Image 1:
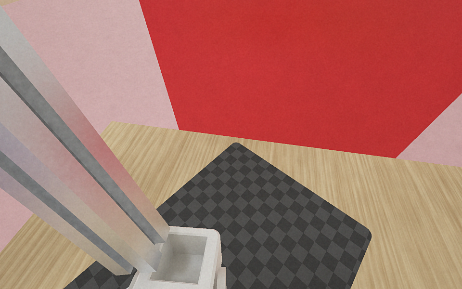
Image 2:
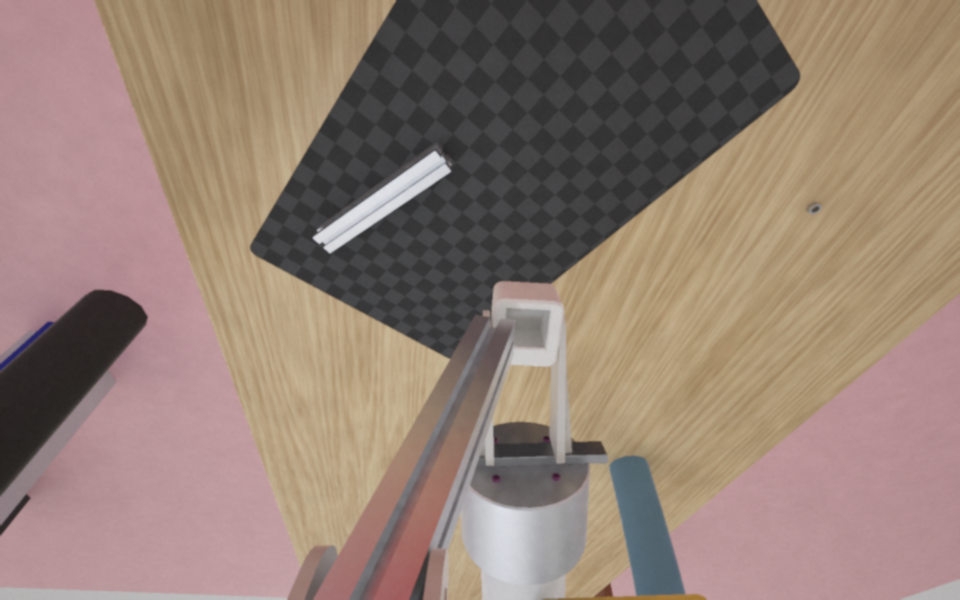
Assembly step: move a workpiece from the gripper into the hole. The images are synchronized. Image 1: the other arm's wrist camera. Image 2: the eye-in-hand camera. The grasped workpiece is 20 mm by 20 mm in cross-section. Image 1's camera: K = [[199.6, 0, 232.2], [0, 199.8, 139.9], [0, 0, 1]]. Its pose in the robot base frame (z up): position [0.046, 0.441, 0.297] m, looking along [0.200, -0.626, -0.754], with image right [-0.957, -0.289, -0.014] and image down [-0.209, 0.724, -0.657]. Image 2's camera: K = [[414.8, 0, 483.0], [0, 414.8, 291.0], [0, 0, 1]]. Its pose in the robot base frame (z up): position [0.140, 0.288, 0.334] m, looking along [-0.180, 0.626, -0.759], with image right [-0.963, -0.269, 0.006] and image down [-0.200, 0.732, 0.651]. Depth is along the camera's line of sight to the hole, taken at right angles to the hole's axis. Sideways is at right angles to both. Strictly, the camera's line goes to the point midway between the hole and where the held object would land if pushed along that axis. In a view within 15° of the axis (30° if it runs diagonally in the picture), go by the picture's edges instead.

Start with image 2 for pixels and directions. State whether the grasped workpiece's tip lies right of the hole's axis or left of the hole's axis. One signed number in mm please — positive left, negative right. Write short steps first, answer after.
Tip at (494, 335), hole at (526, 329)
Gap along the axis ≈ 4.9 mm
Pushed straight in, it lands at (494, 330)
Its miss has a component of 31.9 px left
Scale that way ≈ 1.98 px/mm
Offset = 31.9 / 1.98 = 16.1 mm
Final answer: 16.1
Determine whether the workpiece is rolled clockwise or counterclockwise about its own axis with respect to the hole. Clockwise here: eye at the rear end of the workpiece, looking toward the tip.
counterclockwise
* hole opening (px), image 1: (180, 255)
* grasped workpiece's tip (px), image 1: (145, 250)
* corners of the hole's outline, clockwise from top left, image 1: (167, 232), (207, 235), (197, 282), (149, 278)
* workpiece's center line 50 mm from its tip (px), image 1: (71, 175)
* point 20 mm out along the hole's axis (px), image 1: (173, 230)
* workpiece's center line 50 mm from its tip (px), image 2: (465, 400)
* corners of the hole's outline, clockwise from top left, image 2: (506, 308), (550, 311), (545, 349), (503, 346)
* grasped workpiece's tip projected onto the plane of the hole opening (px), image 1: (147, 255)
